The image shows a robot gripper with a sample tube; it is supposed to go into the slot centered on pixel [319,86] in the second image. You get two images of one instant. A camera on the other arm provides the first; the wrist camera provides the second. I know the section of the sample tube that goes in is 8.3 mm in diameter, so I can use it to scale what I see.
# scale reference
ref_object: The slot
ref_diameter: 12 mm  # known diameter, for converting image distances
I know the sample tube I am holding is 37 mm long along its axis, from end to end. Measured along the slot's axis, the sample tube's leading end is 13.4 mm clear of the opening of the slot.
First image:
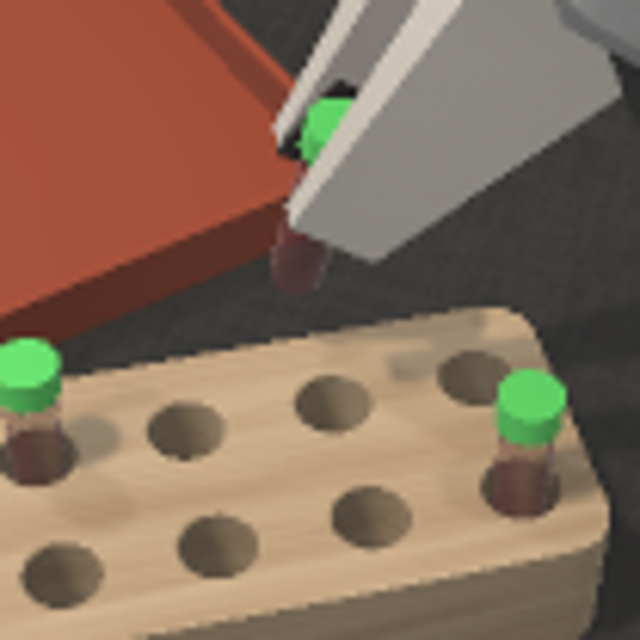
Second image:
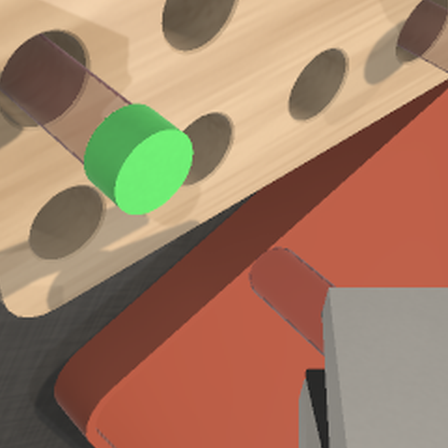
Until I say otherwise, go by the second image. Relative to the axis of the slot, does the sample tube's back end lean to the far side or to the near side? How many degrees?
13.5° to the near side
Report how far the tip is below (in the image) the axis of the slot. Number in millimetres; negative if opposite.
+26.2
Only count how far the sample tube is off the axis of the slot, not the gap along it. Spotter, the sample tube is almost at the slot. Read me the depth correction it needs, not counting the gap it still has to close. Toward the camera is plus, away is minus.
-1.4 mm
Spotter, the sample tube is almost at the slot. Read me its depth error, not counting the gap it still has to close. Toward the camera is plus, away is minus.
+1.4 mm
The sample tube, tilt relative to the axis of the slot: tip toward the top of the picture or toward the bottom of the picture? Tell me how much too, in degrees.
0.7° down
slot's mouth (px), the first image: x=186, y=429
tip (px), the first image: x=295, y=275
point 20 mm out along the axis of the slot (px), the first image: x=181, y=340
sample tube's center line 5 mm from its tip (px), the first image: x=300, y=256
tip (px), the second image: x=270, y=269
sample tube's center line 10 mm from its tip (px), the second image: x=310, y=304
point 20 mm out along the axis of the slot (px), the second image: x=421, y=150
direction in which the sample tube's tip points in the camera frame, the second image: [-0.42, -0.51, 0.75]
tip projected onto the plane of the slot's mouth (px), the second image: x=212, y=221
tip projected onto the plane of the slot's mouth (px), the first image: x=295, y=334
